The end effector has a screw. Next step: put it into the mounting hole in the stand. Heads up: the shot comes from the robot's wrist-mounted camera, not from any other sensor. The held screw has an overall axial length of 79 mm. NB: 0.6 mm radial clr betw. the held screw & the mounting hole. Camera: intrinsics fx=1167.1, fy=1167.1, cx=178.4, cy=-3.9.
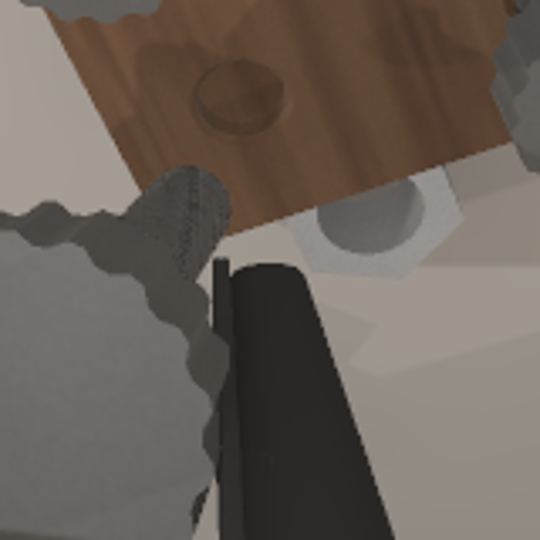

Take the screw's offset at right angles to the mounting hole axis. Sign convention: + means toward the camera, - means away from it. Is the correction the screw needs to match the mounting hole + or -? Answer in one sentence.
The correction is +.

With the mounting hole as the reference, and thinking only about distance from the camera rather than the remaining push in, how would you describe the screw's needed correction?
Closer to the camera

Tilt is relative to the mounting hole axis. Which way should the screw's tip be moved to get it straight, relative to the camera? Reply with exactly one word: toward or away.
toward

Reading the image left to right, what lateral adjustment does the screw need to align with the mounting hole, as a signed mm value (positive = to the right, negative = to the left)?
+8.2 mm

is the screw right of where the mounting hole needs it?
no

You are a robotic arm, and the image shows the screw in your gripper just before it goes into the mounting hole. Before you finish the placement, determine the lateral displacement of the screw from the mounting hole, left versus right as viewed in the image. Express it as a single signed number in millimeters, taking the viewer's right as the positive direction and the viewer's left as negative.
-8.2 mm

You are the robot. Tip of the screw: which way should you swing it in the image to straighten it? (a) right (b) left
b

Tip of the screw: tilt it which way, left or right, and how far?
8.2° to the left

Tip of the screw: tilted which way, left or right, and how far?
8.2° to the right
